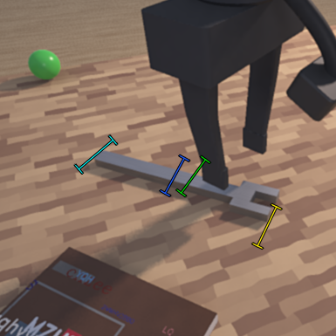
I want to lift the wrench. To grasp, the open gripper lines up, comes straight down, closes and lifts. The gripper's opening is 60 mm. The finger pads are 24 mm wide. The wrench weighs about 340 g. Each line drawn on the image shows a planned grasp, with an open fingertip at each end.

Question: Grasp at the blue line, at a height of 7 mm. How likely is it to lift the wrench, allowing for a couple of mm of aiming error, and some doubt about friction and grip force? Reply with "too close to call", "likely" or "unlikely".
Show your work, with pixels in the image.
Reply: Open fingertips: (165, 193) and (184, 158)
Way in: clear.
The fingers overlap it by 4 mm from their tips.
Width at the pads: 21 mm
Once gripped, the pads press on it head-on.
Weight: about 340 g
Center of mass: (188, 182), 17 mm horizontally from the middle of where it's gripped
The pads can hold that.
Answer: likely
